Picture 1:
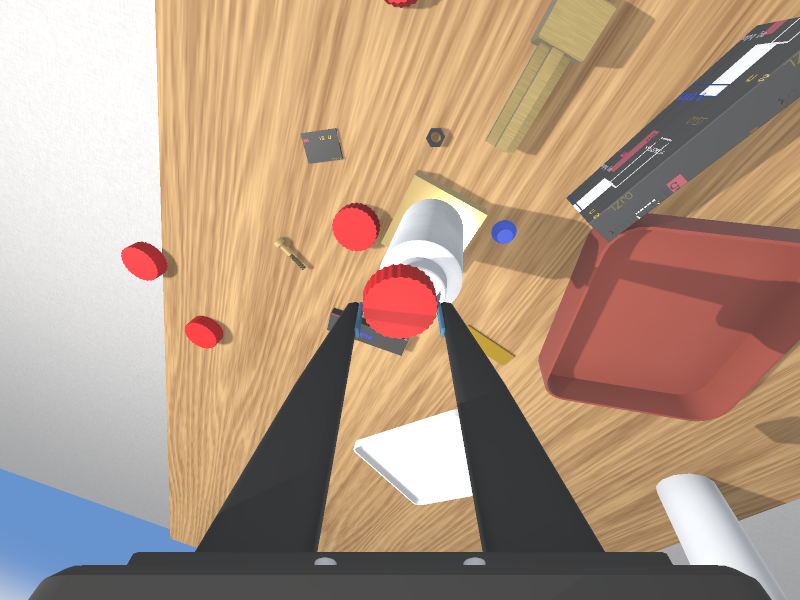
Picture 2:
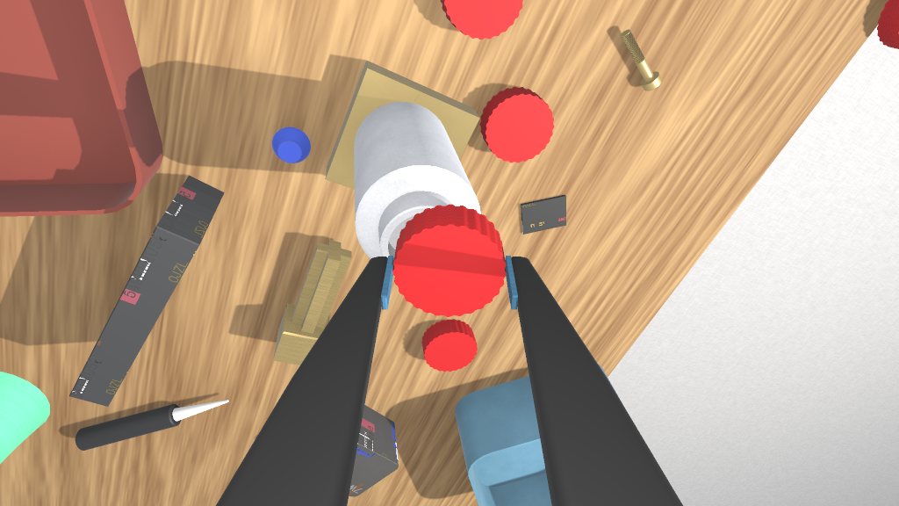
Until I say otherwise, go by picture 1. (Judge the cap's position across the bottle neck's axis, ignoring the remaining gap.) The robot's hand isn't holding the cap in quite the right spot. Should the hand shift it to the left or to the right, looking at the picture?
It should shift it to the right.
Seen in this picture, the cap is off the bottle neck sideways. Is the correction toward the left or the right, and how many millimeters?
Toward the right, 9 mm
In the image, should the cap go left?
No
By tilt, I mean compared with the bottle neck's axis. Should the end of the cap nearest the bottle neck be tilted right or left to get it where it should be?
right
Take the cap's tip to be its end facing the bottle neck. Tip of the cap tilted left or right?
Left
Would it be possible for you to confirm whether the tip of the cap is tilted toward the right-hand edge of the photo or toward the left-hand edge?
It is tilted toward the left-hand edge.
